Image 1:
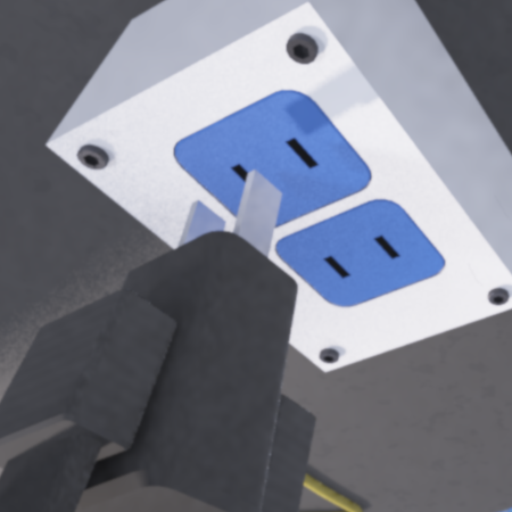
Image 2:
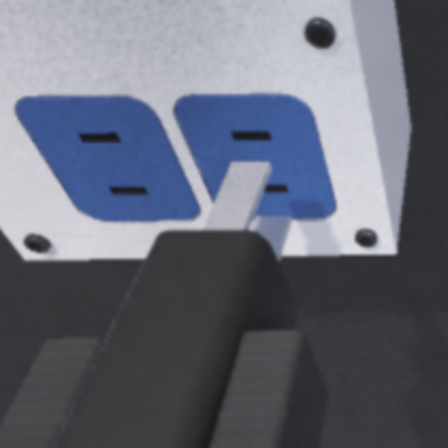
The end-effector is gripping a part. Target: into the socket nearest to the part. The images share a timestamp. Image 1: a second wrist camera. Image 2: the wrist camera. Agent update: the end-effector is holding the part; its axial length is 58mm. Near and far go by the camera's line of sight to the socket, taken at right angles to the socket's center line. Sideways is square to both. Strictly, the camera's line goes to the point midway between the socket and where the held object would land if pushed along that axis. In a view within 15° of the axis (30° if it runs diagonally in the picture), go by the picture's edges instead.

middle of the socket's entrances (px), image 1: (274, 166)
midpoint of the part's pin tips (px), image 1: (237, 196)
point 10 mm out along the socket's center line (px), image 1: (263, 202)
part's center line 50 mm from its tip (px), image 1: (163, 466)
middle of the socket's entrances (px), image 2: (261, 163)
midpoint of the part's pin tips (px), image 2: (264, 192)
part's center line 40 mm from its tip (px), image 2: (190, 389)
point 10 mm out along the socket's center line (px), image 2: (249, 199)
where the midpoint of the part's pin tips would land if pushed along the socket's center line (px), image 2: (276, 153)
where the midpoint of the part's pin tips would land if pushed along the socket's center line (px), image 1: (251, 157)
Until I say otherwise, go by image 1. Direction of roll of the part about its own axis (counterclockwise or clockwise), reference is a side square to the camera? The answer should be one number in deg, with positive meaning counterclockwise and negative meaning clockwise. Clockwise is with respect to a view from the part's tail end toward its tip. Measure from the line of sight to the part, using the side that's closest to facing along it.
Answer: -35
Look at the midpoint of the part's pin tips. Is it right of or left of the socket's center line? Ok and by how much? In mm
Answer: left, 4.2 mm
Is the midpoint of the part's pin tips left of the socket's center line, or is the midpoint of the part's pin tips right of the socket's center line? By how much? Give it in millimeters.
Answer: left, 4.2 mm
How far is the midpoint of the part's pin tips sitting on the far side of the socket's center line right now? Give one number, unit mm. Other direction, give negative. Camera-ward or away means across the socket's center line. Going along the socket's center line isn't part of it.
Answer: -0.1
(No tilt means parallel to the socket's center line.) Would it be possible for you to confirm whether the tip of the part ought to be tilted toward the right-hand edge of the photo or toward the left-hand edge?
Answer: It ought to be tilted toward the right-hand edge.
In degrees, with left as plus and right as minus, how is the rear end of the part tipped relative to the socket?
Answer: -3°
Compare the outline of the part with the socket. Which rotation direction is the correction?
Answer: Clockwise
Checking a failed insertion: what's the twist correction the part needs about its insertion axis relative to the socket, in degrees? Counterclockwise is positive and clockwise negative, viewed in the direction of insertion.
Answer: -2°
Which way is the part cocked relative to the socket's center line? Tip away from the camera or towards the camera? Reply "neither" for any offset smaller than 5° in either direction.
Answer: neither
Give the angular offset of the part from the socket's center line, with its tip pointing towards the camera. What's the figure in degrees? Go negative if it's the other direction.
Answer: 1
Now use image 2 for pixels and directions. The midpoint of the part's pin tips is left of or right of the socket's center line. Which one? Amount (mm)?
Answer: right, 2.0 mm
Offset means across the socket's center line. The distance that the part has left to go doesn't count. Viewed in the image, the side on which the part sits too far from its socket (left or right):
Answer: Right
